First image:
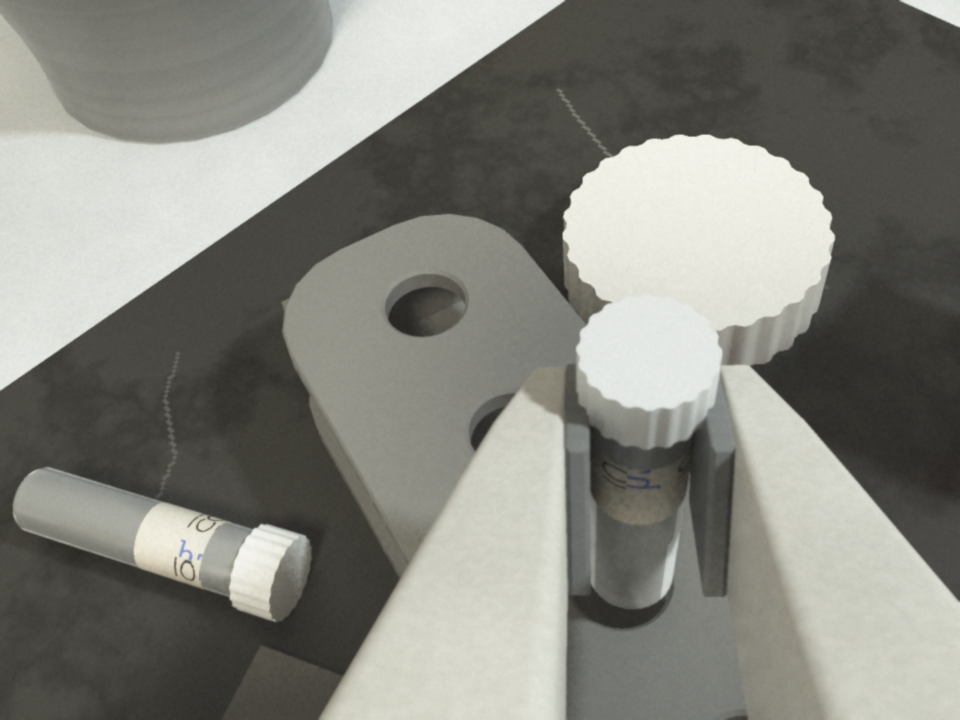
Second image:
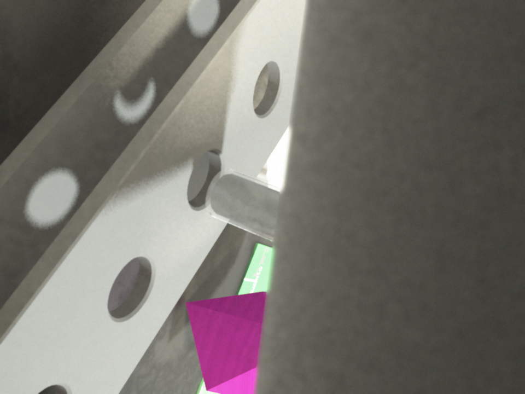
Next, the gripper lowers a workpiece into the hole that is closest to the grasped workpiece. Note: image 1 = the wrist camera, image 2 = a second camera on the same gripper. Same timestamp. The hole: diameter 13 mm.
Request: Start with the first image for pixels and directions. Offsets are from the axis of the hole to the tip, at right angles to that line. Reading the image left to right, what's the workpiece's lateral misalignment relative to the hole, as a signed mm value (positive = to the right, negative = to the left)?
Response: +1 mm
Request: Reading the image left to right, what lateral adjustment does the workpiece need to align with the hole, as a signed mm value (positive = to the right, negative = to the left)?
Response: -1 mm
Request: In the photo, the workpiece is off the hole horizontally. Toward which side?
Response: The right side
